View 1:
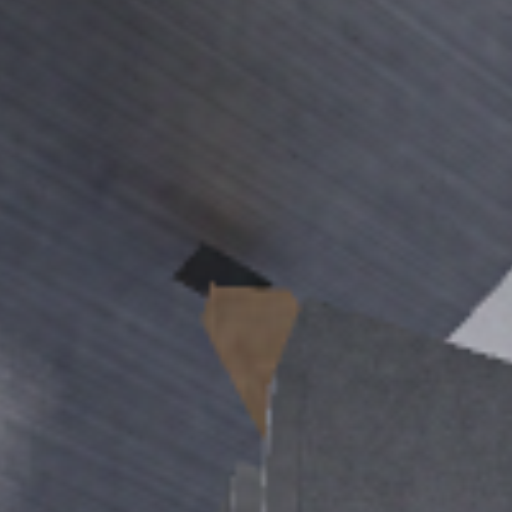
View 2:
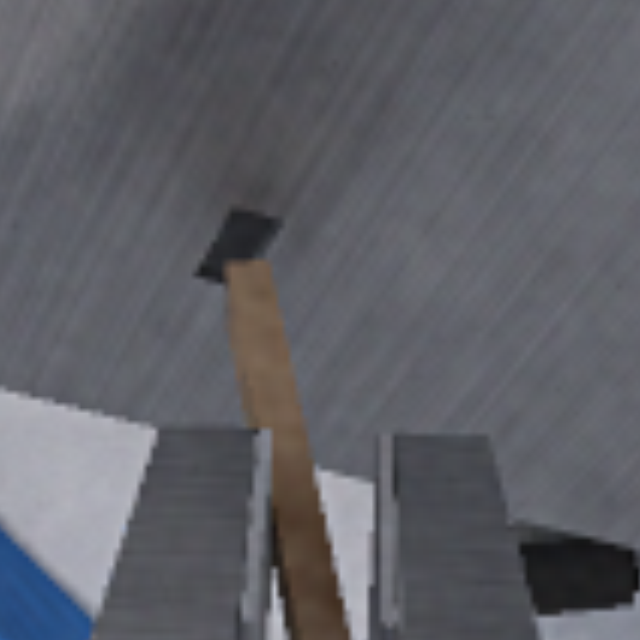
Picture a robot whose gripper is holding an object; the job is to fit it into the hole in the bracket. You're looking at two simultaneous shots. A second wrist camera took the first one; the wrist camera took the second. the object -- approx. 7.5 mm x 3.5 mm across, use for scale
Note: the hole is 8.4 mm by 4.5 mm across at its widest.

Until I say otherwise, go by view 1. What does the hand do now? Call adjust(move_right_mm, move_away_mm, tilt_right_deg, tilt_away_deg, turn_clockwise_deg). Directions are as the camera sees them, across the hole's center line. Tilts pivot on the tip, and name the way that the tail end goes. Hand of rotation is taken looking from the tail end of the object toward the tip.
adjust(-1.1, -0.1, -6, 3, 24)
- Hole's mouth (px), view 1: (222,280)
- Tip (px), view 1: (245,305)
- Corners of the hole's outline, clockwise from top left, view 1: (203,241), (272,282), (241,317), (171,277)
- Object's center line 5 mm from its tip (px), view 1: (264,338)
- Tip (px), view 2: (247,292)
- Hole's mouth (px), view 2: (238,249)
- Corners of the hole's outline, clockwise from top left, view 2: (233,205), (284,221), (242,290), (193,276)
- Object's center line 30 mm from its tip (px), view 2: (310,601)
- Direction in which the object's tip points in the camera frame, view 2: [-0.20, -0.81, 0.56]
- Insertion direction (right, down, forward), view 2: [-0.10, -0.78, 0.62]
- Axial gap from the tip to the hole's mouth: 4.2 mm
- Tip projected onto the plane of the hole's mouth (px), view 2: (244,257)
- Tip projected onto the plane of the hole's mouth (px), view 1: (234,276)
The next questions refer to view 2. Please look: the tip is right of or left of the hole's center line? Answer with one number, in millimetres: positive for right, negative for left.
0.5
